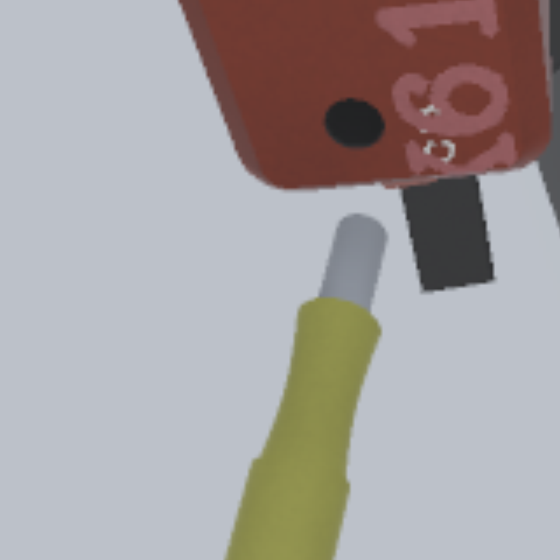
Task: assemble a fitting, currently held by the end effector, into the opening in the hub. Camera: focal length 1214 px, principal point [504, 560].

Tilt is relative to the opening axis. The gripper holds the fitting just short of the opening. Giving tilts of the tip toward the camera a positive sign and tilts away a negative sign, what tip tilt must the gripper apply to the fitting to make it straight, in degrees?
-8°
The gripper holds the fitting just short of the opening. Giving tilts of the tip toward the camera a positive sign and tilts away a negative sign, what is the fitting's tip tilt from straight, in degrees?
+8°
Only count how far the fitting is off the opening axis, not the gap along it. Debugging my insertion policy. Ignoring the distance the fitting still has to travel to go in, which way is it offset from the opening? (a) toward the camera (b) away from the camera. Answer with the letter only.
b
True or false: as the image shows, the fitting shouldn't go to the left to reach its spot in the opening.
False
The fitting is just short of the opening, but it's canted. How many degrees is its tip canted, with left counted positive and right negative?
-7°
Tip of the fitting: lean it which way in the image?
Left
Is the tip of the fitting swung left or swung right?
It's swung right.
